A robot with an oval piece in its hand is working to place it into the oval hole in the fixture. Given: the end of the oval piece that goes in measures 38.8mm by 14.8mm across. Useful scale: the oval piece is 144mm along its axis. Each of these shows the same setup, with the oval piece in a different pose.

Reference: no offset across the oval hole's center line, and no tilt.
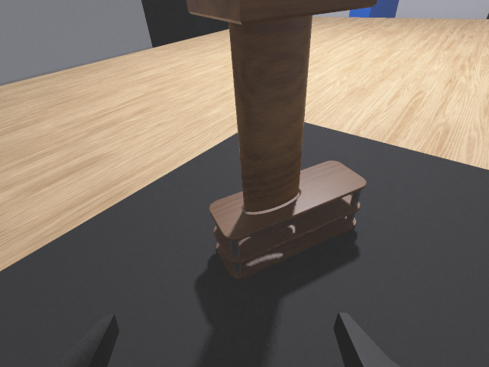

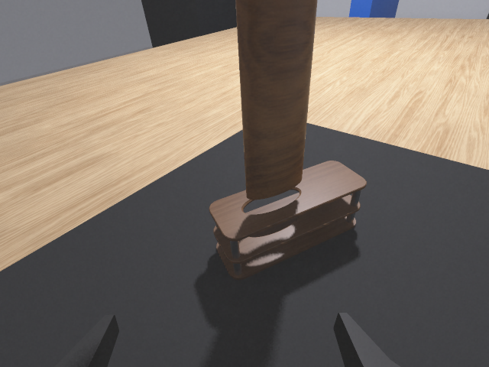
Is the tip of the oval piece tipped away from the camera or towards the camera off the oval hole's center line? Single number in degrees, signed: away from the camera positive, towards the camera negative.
-2.7
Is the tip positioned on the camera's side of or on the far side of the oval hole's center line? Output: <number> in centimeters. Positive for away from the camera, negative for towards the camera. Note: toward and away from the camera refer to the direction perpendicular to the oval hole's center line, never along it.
-0.27
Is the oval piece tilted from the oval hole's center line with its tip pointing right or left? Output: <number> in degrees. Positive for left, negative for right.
0.5

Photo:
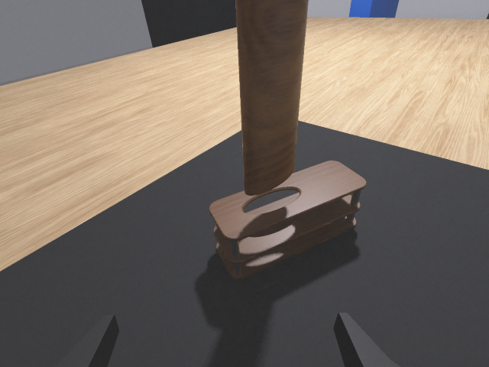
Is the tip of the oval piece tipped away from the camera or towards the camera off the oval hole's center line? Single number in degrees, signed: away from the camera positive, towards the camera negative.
-1.0
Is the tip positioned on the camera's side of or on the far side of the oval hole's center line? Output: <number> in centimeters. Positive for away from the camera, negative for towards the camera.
-0.60
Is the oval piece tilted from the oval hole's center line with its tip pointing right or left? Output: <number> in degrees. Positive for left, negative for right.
1.3

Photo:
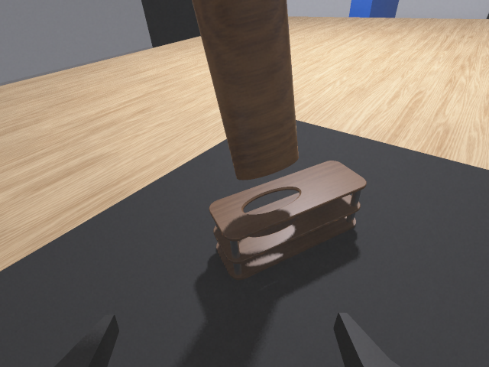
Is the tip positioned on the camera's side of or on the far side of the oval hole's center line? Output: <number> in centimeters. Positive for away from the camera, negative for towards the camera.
0.05
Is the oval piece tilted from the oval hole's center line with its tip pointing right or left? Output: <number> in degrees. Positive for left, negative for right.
-7.0
